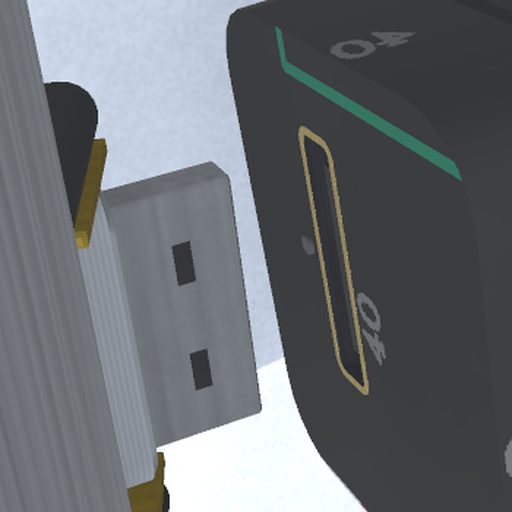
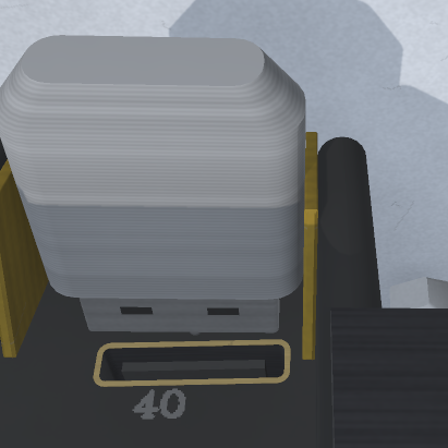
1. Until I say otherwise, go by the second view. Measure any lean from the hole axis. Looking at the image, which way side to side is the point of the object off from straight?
Left
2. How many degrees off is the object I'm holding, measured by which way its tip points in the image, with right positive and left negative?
-3°
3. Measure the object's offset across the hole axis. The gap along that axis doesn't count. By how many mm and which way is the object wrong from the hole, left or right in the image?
0.7 mm right
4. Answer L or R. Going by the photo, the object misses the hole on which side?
R
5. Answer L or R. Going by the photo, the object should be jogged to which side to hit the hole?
L
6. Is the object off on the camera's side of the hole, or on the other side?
the other side
